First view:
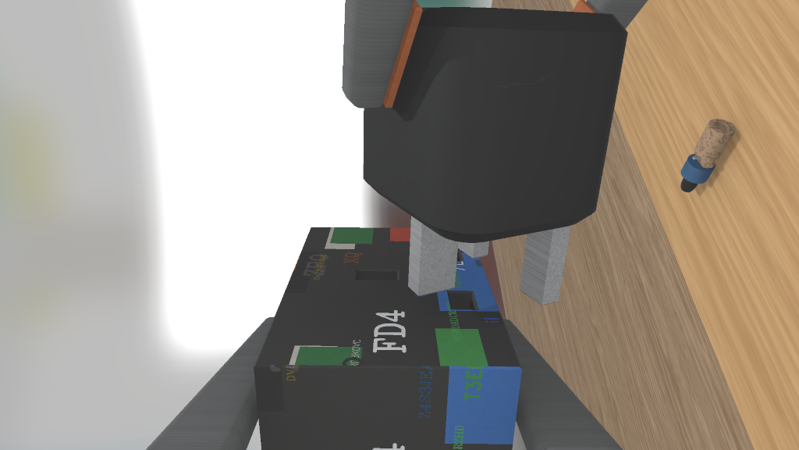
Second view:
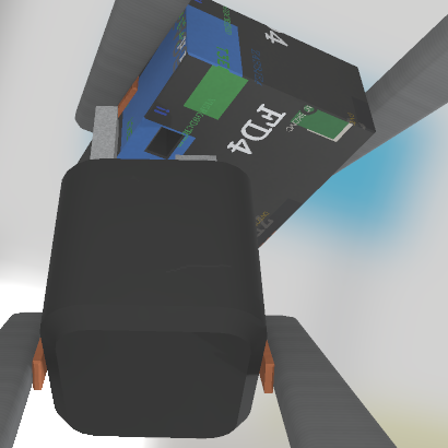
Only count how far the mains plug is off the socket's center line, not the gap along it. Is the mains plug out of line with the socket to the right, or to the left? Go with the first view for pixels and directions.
right
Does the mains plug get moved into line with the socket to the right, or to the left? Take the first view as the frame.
left
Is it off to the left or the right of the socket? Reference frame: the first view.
right
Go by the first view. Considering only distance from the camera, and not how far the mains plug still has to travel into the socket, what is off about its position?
It is too close to the camera
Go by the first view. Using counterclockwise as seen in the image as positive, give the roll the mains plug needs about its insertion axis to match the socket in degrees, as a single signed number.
-26
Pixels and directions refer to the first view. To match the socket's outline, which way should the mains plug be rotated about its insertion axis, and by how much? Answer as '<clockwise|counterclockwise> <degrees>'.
clockwise 26
